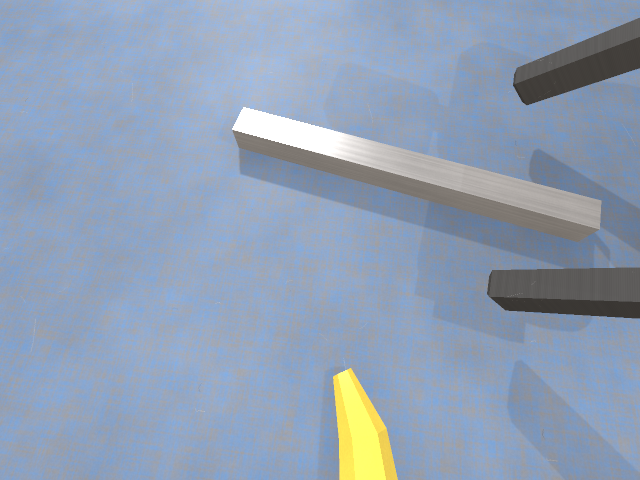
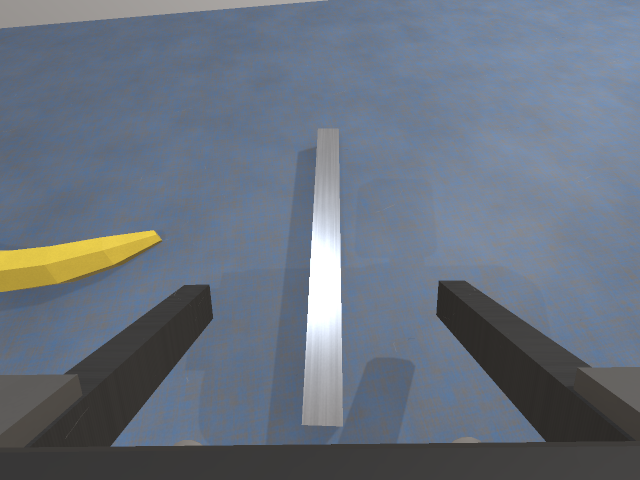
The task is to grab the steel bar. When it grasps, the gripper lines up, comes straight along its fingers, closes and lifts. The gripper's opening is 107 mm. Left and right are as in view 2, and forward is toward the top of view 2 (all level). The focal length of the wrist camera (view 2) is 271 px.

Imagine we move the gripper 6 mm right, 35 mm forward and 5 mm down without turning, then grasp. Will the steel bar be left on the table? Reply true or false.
true

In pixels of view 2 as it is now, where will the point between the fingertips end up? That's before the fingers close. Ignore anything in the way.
(333, 242)

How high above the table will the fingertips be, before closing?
22 mm
